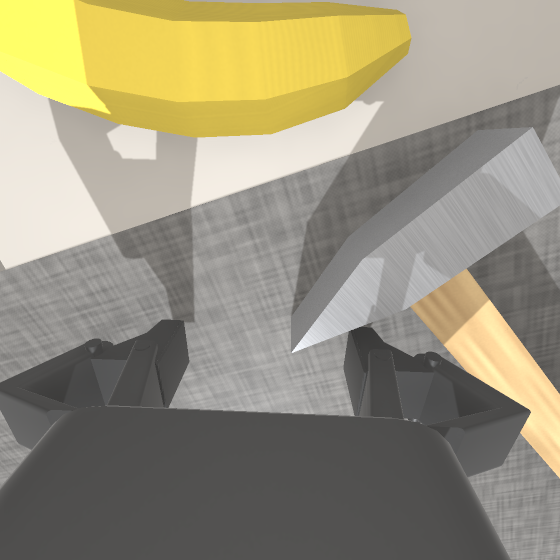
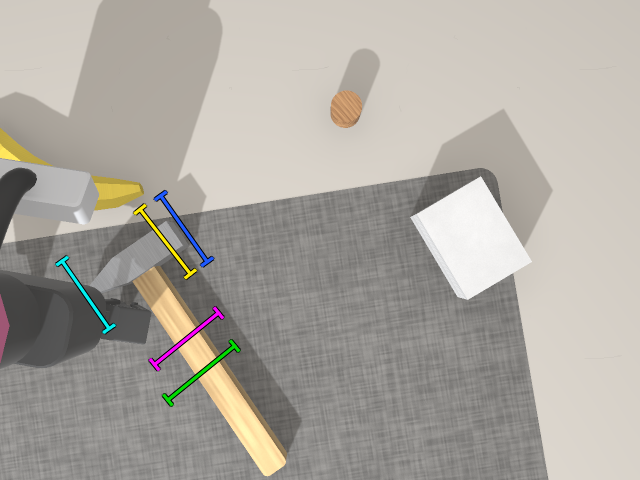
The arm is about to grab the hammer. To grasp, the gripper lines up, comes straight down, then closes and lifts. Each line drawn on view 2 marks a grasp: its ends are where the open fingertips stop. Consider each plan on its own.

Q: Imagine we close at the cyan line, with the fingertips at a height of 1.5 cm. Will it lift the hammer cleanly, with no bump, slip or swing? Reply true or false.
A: true

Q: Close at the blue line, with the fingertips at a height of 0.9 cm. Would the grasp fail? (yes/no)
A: no

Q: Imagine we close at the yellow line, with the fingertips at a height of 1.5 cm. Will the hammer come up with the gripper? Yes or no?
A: Yes

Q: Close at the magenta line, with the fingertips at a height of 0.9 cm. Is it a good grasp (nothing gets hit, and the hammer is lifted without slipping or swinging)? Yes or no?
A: Yes
